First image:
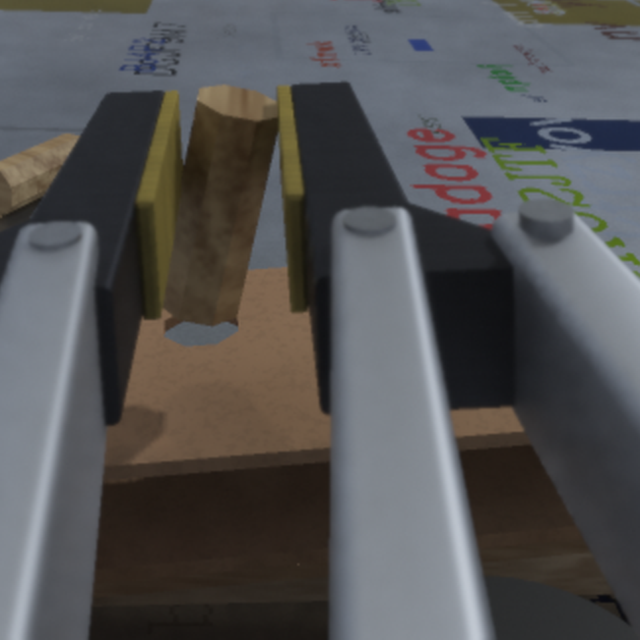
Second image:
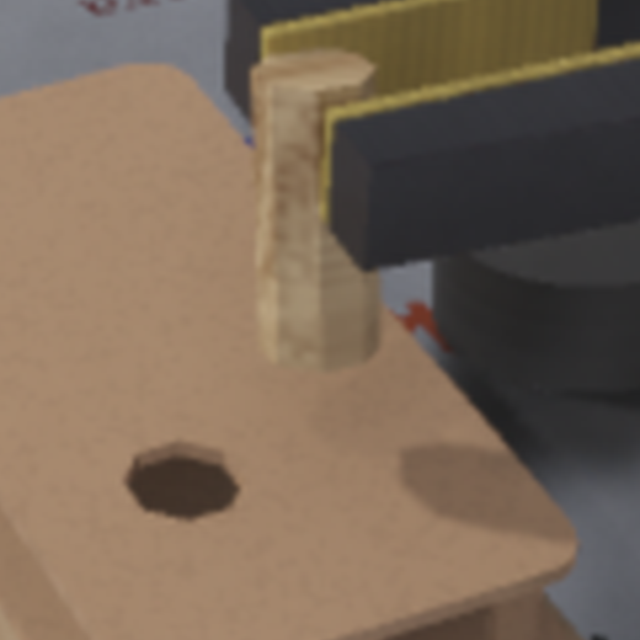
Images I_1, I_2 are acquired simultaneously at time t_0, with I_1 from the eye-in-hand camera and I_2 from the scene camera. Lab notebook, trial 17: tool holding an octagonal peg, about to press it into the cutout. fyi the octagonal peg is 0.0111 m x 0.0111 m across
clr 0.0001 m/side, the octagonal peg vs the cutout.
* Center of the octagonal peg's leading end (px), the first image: [197, 300]
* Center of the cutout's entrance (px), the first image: [200, 325]
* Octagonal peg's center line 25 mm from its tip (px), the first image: [233, 131]
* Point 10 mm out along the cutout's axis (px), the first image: [197, 263]
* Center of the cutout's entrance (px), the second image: [183, 480]
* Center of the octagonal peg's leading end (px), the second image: [320, 347]
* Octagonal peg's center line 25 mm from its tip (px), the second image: [314, 109]
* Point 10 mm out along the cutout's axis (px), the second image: [185, 401]
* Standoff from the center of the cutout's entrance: 11.8 mm
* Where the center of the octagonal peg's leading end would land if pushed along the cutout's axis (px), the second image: [316, 440]
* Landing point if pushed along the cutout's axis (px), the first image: [202, 380]

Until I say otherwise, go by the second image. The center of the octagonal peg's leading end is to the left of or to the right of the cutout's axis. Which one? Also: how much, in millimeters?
Right, 13.0 mm

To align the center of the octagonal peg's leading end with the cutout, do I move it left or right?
Left

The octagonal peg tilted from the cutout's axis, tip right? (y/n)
Yes

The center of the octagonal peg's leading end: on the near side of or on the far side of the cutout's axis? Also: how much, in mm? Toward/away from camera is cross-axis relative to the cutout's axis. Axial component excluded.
Far side, 7.1 mm

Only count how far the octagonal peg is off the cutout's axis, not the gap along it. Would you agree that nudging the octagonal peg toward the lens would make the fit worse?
No

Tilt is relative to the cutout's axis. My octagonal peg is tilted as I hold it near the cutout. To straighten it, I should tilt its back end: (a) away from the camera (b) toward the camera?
b

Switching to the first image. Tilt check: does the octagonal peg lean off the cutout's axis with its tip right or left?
Left

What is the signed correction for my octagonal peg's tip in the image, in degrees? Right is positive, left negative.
14°
